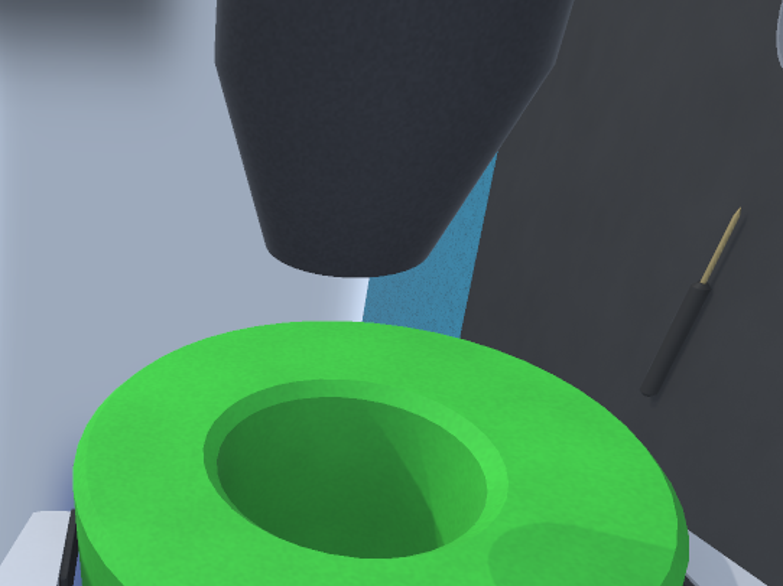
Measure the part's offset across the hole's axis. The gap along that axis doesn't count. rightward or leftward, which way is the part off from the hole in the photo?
leftward
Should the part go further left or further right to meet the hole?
right
